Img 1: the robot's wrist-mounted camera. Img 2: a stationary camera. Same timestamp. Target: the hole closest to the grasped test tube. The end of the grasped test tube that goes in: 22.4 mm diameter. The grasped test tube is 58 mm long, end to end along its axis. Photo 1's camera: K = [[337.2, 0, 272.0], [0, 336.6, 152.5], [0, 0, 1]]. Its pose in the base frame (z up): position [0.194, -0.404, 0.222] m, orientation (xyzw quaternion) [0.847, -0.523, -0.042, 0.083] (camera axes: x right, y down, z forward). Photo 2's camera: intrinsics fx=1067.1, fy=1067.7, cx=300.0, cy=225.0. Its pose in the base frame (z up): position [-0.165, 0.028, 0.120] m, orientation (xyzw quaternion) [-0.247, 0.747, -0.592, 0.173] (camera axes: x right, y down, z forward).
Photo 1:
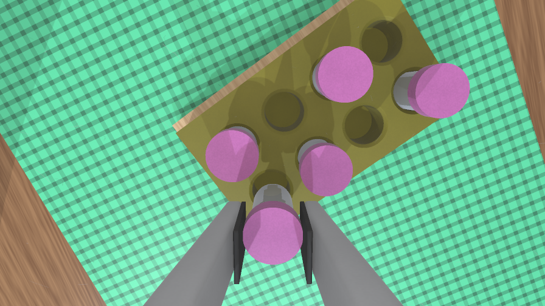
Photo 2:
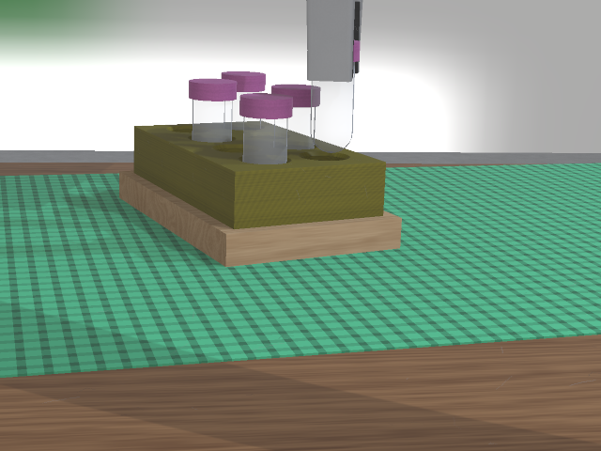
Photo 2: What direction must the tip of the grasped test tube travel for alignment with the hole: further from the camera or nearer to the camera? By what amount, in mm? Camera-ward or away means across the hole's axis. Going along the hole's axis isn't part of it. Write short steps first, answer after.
Photo 2: leading end at (331, 152), hole at (324, 156)
Photo 1: leading end at (272, 197), hole at (271, 190)
Let g be the gap along the axis, d the offset away from photo 2's camera, and s the offset to the right in photo 2
s ≈ 3.7 mm
In photo 2 it looks 2.2 mm out along the axis: 0.98 g + 0.17 d = 2.2
In photo 1 it looks 0.8 mm across the axis (right is positive): 1.0 d + 0.07 s = 0.8
Solving: g = 2.2 mm, d = 0.5 mm
Final answer: 0.5 mm nearer
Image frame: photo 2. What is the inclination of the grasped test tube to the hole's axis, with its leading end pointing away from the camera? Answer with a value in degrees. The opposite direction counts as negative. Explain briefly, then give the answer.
If it were straight, the grasped test tube would be seen about 80° from end-on
It's seen about 79° from end-on
Its tail end leans 80 - 79 = 1° nearer to the camera, so its leading end points further from the camera
Final answer: +1
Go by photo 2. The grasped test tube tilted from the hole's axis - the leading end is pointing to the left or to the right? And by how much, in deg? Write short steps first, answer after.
Leading end at (331, 152)
30 mm back along its center line: (332, 95)
If it were straight, that would be at (333, 95)
The difference has a component of 1.0 px to the left
At about 1.93 px/mm, that's 1.0 / 1.93 = 0.5 mm
Its tail end leans asin(0.5 / 30) = 1° that way, so its leading end points to the right
Final answer: 1° right
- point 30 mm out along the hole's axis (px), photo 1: (272, 207)
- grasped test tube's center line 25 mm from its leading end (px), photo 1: (272, 211)
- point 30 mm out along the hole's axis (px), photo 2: (326, 99)
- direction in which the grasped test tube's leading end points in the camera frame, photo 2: [-0.02, 0.97, 0.25]
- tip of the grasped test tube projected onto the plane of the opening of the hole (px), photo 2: (331, 156)
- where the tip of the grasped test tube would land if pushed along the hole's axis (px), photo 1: (272, 196)
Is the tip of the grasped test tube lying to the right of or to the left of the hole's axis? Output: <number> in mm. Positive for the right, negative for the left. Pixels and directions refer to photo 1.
+0.8
